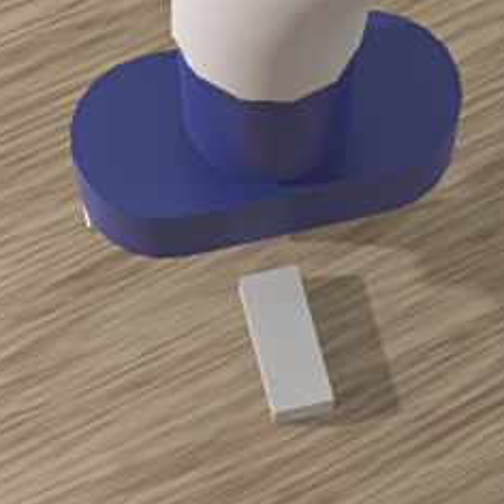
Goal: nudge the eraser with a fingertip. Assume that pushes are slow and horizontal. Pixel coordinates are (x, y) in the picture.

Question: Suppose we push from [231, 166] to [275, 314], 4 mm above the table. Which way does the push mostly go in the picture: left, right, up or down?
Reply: down

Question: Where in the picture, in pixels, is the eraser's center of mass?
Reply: [285, 344]

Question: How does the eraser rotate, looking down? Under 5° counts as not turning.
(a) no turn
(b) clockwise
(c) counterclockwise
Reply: a
